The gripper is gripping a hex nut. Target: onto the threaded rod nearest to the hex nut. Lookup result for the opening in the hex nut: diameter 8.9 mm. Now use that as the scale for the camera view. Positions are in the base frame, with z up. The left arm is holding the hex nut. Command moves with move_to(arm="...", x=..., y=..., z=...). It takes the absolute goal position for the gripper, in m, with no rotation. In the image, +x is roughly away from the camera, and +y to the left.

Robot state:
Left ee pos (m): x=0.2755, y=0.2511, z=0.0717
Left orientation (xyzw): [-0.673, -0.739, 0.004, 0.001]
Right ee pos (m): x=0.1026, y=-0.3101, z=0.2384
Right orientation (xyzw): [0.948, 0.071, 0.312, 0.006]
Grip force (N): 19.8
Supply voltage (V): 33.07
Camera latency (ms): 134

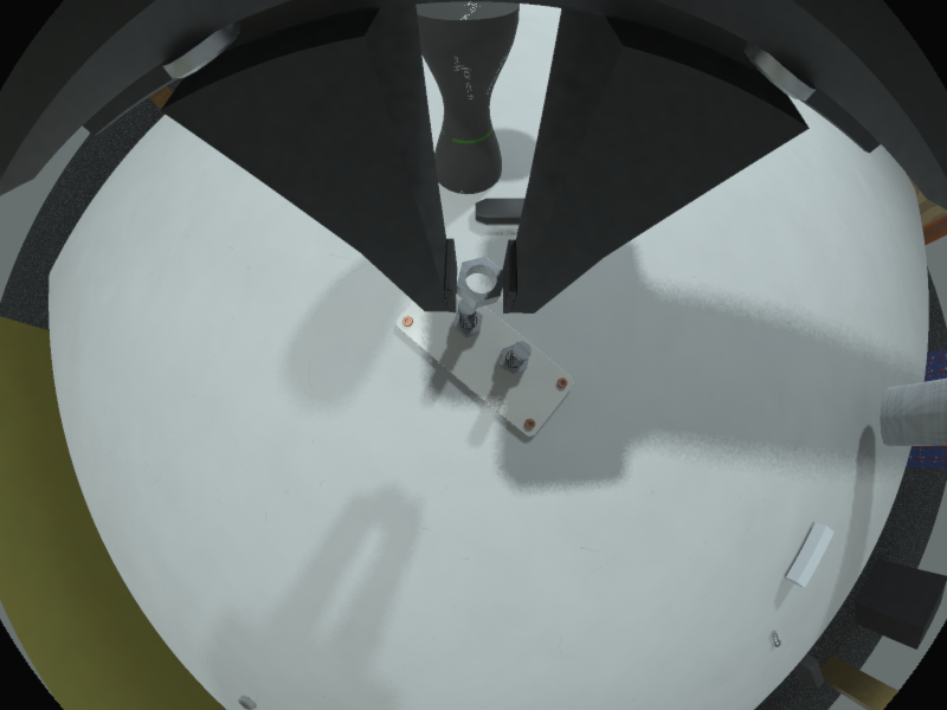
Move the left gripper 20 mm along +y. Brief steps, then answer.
Now at x=0.2755, y=0.2511, z=0.0717
Move by x=0.0000, y=0.0200, z=0.0000
x: 0.2755 + 0.0000 = 0.2755
y: 0.2511 + 0.0200 = 0.2711
z: 0.0717 + 0.0000 = 0.0717
Answer: move_to(arm="left", x=0.2755, y=0.2711, z=0.0717)
